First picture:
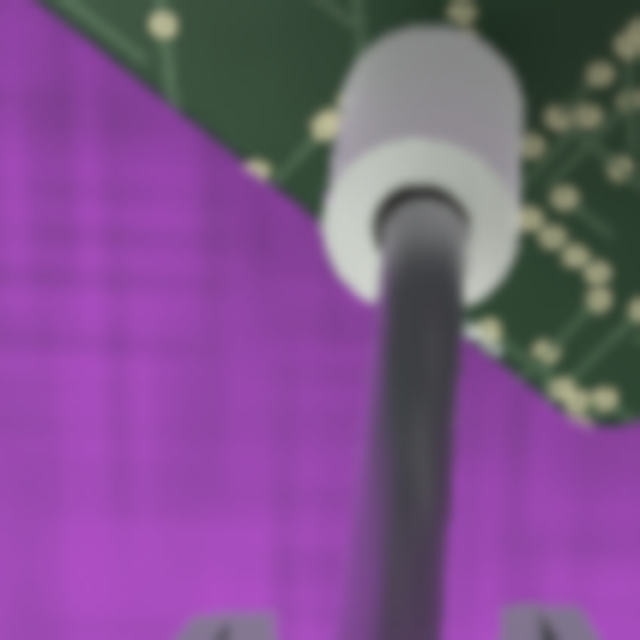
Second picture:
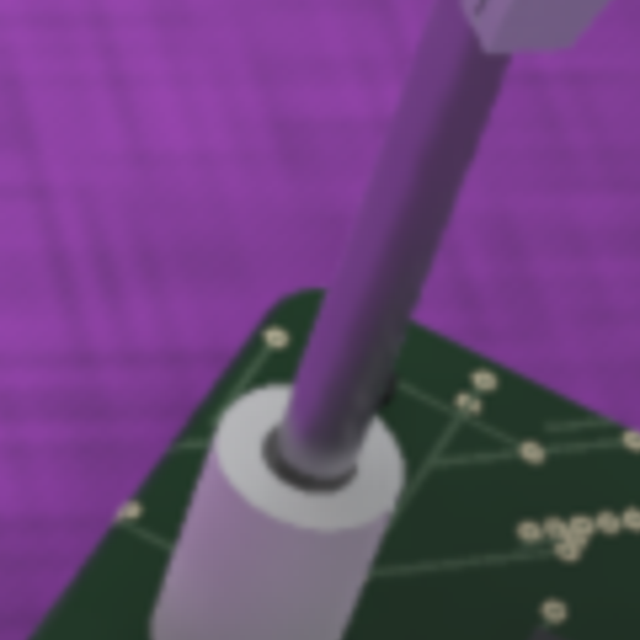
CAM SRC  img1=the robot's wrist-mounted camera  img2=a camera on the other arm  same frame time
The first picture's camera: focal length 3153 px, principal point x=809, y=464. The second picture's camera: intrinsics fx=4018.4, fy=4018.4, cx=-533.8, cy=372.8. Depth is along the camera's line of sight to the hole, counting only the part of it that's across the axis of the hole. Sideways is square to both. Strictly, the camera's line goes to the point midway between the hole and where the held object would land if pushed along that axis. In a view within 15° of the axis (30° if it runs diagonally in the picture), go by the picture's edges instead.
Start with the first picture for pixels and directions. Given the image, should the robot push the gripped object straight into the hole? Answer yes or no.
Yes. It's lined up and straight, so slide it straight in.
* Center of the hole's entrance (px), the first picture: x=421, y=228
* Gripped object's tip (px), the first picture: x=425, y=238
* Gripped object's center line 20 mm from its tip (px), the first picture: x=410, y=413
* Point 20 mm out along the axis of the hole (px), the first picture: x=404, y=399
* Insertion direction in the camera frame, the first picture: [-0.07, -0.48, 0.87]
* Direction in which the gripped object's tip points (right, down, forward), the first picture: [-0.07, -0.48, 0.87]
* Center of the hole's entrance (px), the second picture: x=309, y=456
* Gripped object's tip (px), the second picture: x=317, y=445
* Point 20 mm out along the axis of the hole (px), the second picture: x=403, y=207
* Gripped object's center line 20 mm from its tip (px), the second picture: x=411, y=194
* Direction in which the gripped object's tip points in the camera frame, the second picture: [-0.08, 0.66, 0.75]
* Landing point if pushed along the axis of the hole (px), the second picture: x=311, y=460
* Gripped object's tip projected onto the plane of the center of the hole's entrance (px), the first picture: x=426, y=228
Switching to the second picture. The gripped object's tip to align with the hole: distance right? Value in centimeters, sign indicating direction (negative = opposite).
0.0
